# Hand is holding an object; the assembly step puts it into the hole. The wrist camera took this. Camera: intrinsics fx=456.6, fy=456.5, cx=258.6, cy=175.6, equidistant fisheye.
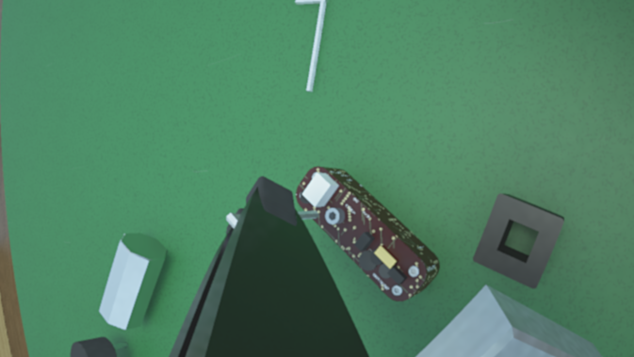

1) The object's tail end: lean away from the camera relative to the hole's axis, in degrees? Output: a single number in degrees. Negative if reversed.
-0.6

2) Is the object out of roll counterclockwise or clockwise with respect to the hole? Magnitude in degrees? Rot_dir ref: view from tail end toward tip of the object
Hard to tell from this view: probably between 11.0° clockwise and 24.0° counterclockwise. I'd look again from closer, or from another side.
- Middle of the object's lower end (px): x=315, y=214
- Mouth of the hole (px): x=332, y=216
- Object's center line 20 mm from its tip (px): x=284, y=216
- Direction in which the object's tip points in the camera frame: [0.62, 0.03, 0.78]
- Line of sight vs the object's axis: 31.3°
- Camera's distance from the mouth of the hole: 18.0 cm
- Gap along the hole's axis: 12.2 mm
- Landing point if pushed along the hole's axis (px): x=331, y=213
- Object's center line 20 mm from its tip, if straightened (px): x=284, y=216
